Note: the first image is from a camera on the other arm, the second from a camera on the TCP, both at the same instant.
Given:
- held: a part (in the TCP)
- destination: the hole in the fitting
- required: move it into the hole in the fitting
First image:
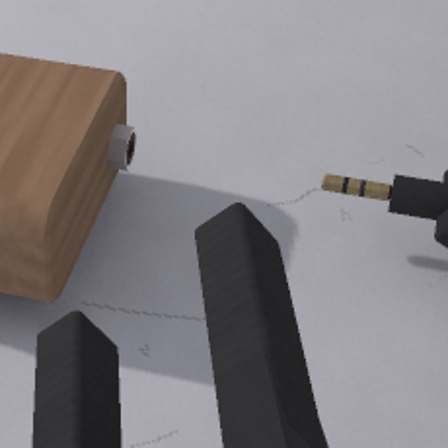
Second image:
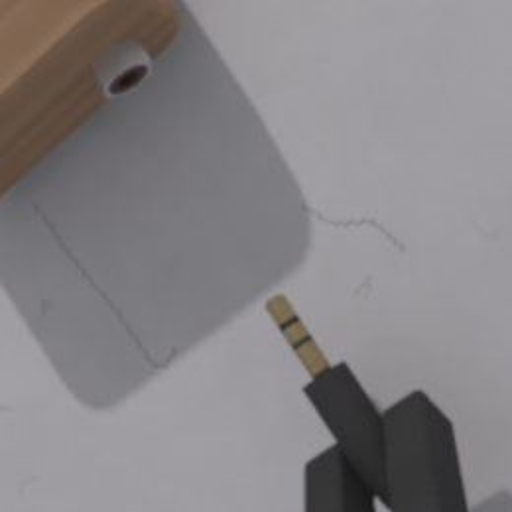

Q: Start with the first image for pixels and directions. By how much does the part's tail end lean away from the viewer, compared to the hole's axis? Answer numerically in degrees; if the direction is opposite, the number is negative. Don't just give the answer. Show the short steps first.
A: If it were straight, the part would be seen about 86° from end-on
It's seen about 86° from end-on
Its tail end leans 86 - 86 = 0°
Answer: 0

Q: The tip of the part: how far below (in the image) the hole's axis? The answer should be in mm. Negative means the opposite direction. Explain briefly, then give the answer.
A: Leading end at (322, 181), hole at (130, 149)
Gap along the axis ≈ 41.0 mm
Pushed straight in, it lands at (130, 149)
Its miss has a component of 0.2 px toward the bottom of the picture
Scale that way ≈ 4.69 px/mm
Offset = 0.2 / 4.69 = 0.0 mm
Answer: 0.0

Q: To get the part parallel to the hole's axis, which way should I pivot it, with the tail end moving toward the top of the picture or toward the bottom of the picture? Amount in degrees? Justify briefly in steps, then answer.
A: Leading end at (322, 181)
20 mm back along its center line: (421, 198)
If it were straight, that would be at (421, 198)
The difference has a component of 0.1 px toward the top of the picture
At about 4.95 px/mm, that's 0.1 / 4.95 = 0.0 mm
Its tail end leans asin(0.0 / 20) = 0° that way
Answer: 0°

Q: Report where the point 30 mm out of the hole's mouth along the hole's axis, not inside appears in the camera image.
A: (269, 172)

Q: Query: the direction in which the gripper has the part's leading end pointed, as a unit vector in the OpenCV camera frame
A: [-0.96, -0.18, 0.24]

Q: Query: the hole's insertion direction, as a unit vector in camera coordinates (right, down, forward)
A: [-0.96, -0.18, 0.23]

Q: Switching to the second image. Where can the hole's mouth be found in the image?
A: (128, 79)

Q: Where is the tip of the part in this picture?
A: (272, 298)

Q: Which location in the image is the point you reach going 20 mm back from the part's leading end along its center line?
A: (345, 407)

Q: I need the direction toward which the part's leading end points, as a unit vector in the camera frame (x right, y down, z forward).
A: [-0.55, -0.83, 0.07]

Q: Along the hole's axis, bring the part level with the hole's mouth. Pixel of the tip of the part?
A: (128, 79)
